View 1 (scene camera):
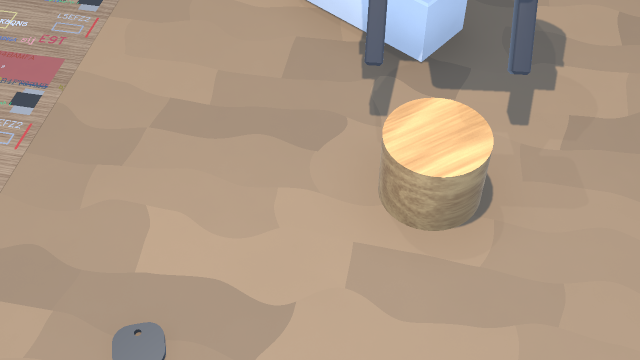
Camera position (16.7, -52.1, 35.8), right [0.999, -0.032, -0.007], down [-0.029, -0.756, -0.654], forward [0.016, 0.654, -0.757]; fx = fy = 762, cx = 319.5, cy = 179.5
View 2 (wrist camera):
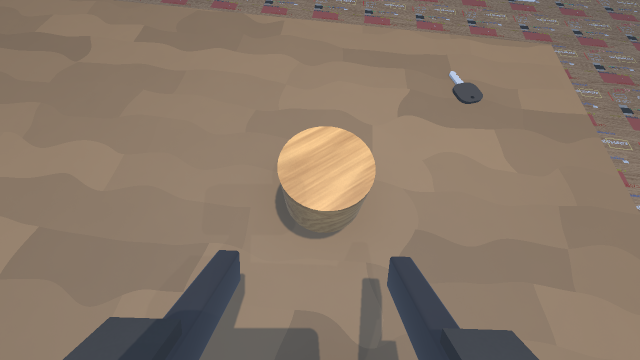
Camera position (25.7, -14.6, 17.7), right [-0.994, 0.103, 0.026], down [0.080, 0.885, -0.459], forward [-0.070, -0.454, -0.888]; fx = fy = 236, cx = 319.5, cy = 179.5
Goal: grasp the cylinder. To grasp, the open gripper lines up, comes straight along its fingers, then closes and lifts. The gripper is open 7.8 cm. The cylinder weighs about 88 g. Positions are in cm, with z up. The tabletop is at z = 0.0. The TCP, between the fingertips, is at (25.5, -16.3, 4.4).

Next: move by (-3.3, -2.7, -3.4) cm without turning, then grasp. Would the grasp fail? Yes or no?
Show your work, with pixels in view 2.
Open fingertips: (302, 226) and (409, 230)
Their height above the table: 0.9 cm
Way in: a finger hits the cylinder at (300, 217).
Answer: Yes
